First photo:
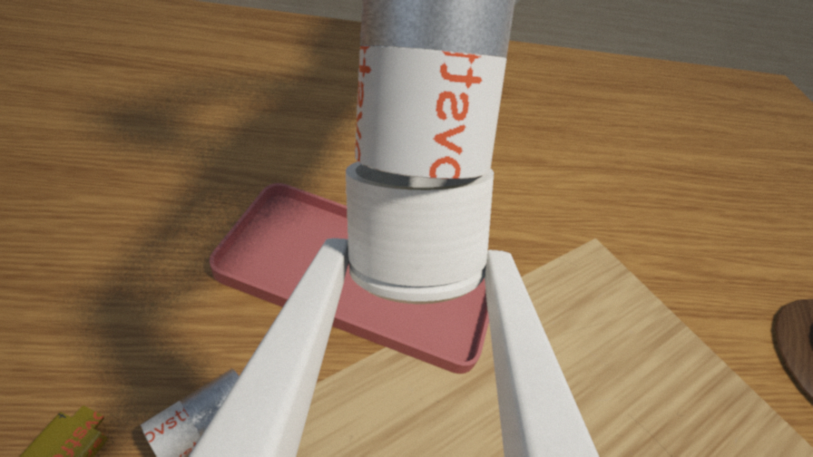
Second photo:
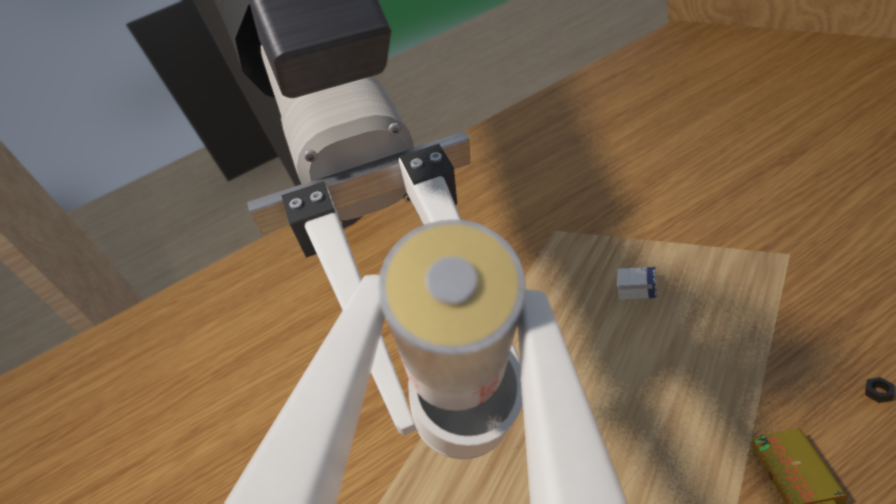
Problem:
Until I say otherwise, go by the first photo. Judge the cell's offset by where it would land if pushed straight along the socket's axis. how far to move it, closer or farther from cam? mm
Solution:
farther, 6.3 mm

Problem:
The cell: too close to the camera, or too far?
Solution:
Too close

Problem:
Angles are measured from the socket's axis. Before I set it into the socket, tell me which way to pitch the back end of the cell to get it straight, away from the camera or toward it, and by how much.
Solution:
Toward the camera by 2°

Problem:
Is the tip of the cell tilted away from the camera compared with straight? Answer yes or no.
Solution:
no

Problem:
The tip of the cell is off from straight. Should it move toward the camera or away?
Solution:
away

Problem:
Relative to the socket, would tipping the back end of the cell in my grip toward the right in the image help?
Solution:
No

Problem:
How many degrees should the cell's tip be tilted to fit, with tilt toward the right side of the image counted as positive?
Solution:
4°

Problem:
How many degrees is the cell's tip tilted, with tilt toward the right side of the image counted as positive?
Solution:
-4°
